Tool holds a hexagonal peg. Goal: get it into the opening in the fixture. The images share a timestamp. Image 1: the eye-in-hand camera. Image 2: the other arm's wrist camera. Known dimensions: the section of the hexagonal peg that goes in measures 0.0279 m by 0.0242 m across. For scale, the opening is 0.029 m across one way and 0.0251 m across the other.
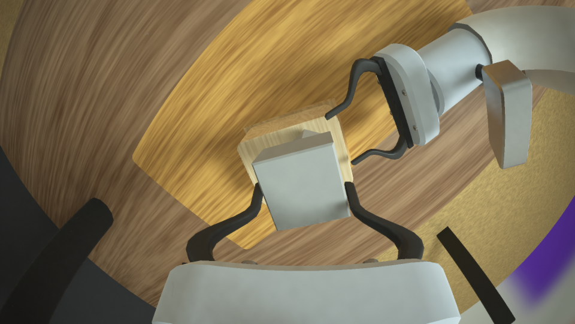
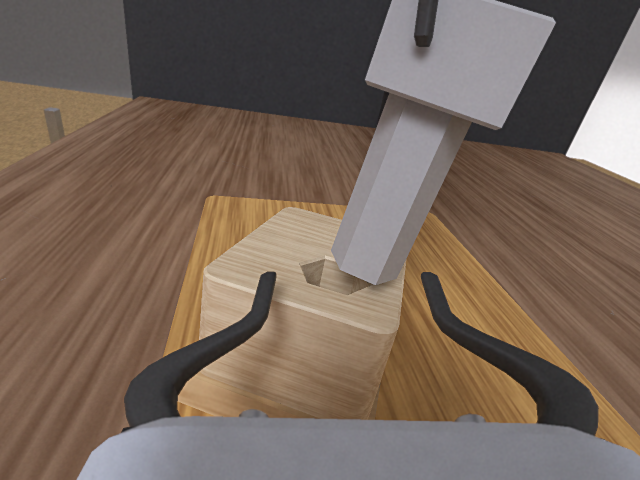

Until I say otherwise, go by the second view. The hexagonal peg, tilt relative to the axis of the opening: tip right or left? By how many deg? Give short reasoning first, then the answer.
Tip at (363, 264)
50 mm back along its center line: (415, 140)
If it were straight, that would be at (397, 135)
The difference has a component of 19.2 px right
At about 3.0 px/mm, that's 19.2 / 3.0 = 6.4 mm
Its tail end leans asin(6.4 / 50) = 7° that way, so its tip points left
=> left, 7 deg
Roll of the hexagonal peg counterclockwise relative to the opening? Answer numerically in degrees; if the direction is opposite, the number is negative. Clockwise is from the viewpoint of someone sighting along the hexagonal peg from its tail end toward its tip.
-1
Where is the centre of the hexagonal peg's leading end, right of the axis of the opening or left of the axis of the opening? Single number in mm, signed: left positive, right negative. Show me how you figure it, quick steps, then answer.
Tip at (363, 264), opening at (335, 273)
Gap along the axis ≈ 7.2 mm
Pushed straight in, it lands at (359, 280)
Its miss has a component of 24.9 px right
Scale that way ≈ 2.5 px/mm
Offset = 24.9 / 2.5 = 10.0 mm
=> -10.0
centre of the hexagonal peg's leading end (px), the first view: (309, 144)
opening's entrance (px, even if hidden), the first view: (312, 151)
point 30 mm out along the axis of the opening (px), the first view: (313, 167)
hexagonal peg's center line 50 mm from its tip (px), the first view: (306, 164)
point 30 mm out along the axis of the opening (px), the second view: (351, 203)
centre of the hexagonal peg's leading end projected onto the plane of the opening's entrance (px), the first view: (308, 141)
